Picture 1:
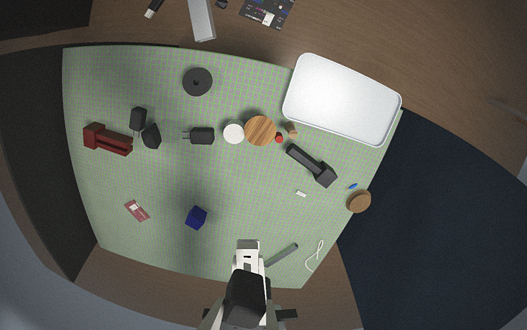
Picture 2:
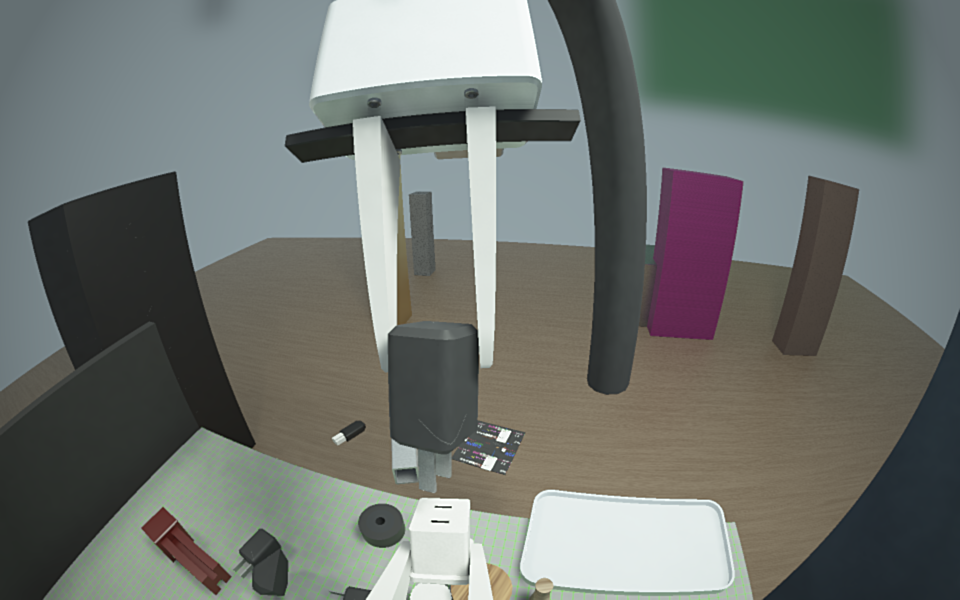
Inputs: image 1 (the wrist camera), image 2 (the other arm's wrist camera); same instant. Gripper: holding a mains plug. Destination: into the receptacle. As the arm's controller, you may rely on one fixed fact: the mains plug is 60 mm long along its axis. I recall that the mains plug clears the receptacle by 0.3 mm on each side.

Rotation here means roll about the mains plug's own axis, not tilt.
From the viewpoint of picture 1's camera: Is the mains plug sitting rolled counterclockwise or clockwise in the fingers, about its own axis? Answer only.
clockwise

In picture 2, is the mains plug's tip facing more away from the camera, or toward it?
away
